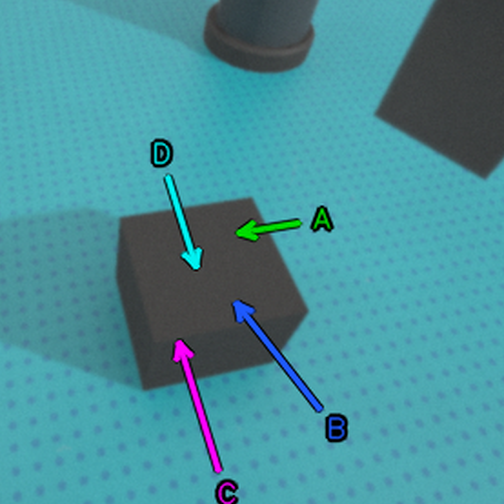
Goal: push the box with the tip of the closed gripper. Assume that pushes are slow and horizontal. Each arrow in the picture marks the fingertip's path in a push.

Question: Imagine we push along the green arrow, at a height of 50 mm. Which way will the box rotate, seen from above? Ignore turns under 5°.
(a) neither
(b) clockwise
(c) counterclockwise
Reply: c
